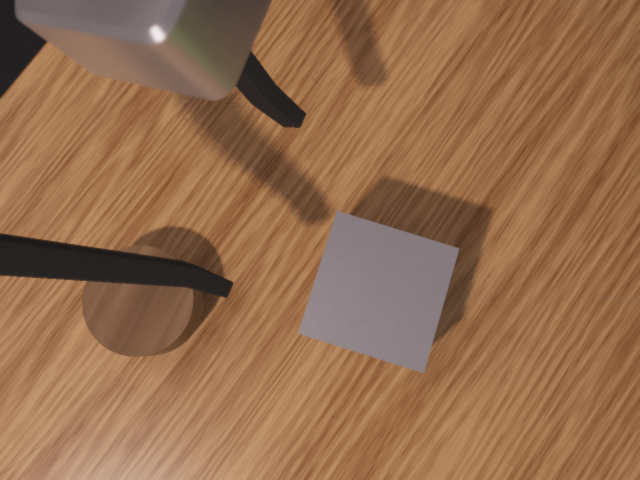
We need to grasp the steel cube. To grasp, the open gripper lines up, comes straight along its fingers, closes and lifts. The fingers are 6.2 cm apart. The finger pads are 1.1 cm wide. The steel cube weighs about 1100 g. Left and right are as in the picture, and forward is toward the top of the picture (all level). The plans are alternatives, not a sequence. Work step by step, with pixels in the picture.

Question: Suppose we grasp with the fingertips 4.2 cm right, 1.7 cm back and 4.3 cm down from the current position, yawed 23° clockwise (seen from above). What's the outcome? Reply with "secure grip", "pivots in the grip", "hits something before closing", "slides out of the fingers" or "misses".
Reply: Open fingertips: (313, 311) and (414, 211)
Their height above the table: 3.7 cm
Way in: a finger hits the steel cube at (307, 306).
Answer: hits something before closing

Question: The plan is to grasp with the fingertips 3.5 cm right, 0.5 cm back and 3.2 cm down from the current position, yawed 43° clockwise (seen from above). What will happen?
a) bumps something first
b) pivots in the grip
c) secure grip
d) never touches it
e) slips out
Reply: Open fingertips: (281, 259) and (415, 199)
Their height above the table: 4.8 cm
Way in: clear.
The fingers overlap it by 0.9 cm from their tips.
They meet a corner or a slope.
That's too steep for friction to hold.
Answer: e

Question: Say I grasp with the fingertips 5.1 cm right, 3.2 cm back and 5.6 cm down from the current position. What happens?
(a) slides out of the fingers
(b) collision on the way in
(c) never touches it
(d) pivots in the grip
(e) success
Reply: Open fingertips: (356, 363) and (406, 235)
Their height above the table: 2.4 cm
Way in: clear.
The fingers overlap it by 4.3 cm from their tips.
Width at the pads: 5.3 cm
Once gripped, the pads press on it about 5° from head-on.
Weight: about 1100 g
Center of mass: (374, 295)
The pads can hold that.
Answer: e
